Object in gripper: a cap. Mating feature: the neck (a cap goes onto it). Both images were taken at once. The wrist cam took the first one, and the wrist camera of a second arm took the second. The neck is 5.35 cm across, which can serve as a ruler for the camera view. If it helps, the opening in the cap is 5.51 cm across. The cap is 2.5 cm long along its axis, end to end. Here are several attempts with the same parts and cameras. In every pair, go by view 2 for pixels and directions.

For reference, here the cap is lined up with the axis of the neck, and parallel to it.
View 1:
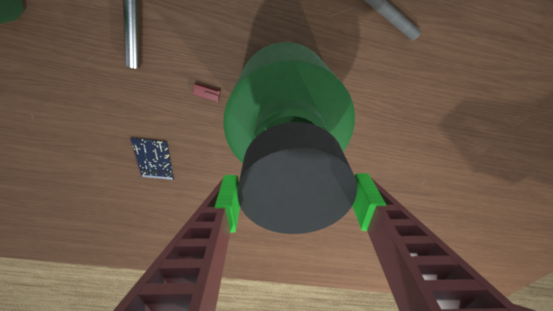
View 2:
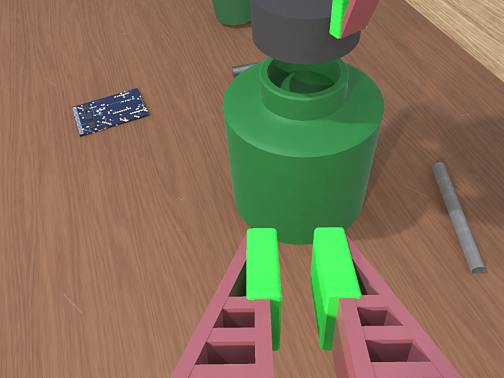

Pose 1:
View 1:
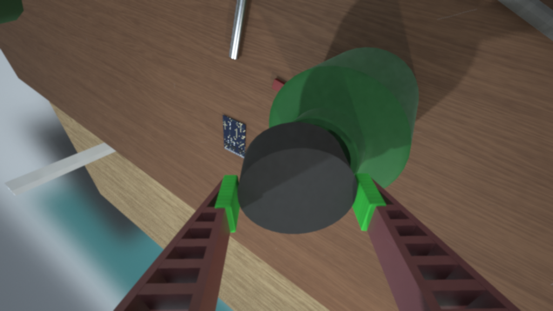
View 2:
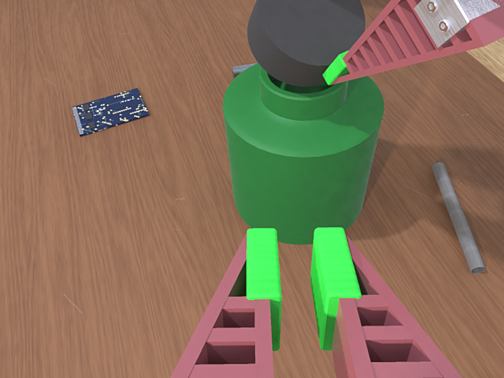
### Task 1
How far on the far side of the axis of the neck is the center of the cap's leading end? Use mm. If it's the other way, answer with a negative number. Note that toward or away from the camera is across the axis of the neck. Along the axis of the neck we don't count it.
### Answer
5.7

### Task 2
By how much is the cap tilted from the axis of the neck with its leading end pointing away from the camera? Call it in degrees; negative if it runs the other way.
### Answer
27

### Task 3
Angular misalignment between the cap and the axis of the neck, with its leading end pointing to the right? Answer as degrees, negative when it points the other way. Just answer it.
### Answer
-18

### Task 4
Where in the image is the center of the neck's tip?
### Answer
(303, 70)

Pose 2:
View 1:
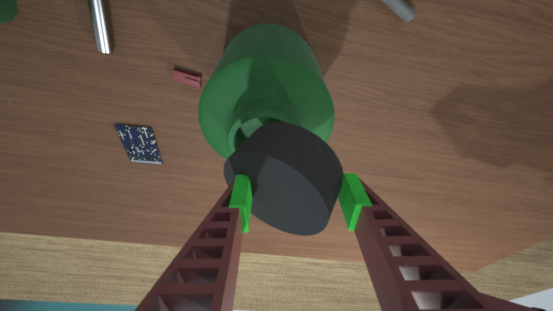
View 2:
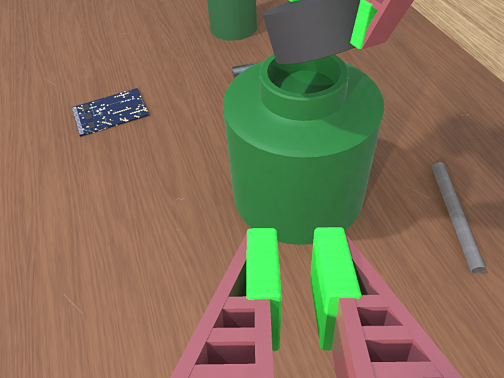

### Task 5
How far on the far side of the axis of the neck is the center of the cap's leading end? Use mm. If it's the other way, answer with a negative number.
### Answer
-10.3

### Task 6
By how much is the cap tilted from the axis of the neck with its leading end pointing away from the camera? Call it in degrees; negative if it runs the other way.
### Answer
-22

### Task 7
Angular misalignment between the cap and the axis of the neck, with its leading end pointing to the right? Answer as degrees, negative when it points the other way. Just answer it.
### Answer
18

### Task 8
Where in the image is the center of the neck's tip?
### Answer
(303, 70)

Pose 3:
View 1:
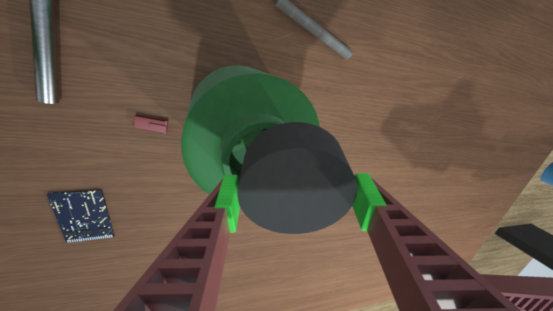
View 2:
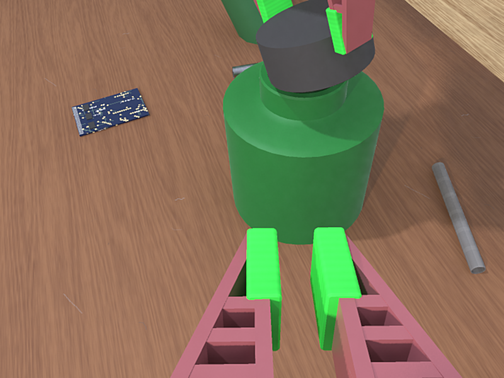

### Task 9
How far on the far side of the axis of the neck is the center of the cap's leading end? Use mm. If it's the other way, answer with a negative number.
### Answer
-11.3

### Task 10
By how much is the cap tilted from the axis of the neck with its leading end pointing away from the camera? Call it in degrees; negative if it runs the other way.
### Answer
-8

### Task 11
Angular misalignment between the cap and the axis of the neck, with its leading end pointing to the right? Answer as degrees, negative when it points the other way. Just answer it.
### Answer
17

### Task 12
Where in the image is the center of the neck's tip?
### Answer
(303, 70)
